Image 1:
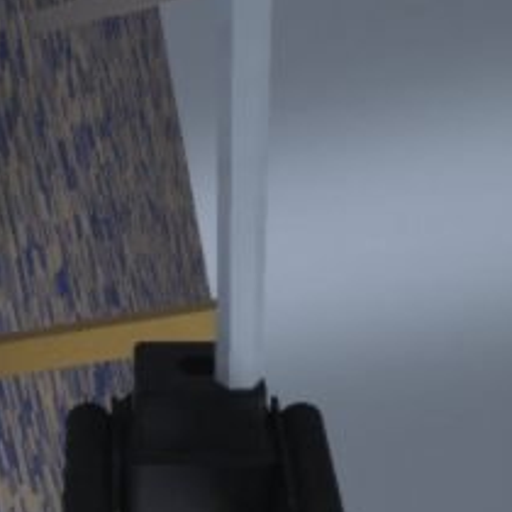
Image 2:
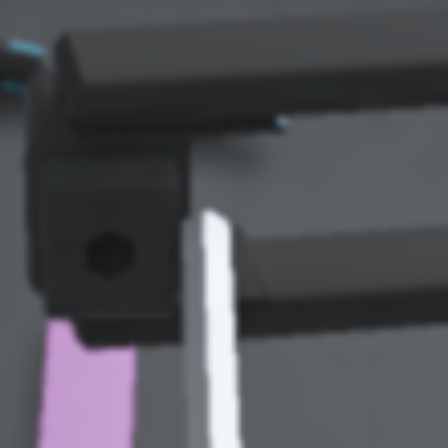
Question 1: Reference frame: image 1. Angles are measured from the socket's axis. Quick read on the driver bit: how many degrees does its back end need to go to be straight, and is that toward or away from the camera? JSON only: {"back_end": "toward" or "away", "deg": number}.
{"back_end": "toward", "deg": 2}
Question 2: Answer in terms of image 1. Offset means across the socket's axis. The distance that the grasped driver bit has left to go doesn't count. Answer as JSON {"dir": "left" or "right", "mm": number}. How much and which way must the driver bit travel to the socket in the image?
{"dir": "left", "mm": 3.9}
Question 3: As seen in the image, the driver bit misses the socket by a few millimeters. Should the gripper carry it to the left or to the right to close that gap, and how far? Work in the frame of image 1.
To the left, 3.9 mm
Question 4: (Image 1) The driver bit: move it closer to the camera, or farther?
Farther
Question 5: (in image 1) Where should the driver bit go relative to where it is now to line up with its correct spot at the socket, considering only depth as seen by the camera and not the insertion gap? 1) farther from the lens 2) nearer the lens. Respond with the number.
1
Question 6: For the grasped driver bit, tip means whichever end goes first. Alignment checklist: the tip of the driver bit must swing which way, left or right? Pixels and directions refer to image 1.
left
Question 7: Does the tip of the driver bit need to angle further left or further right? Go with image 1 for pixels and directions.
Further left
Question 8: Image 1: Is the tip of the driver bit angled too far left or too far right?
Too far right
